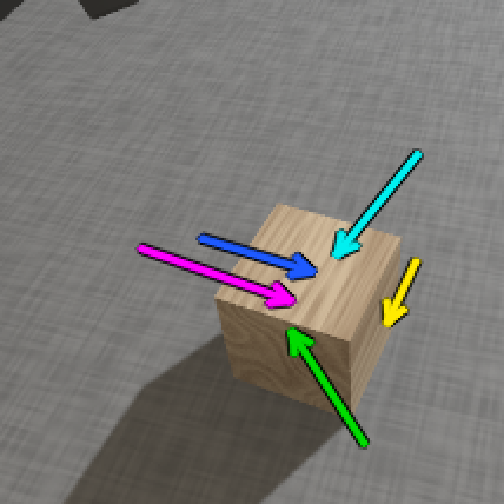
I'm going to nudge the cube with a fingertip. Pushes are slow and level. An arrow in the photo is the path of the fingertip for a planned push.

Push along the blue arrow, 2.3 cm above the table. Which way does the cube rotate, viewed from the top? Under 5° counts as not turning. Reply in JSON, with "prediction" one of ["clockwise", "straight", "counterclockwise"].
{"prediction": "clockwise"}
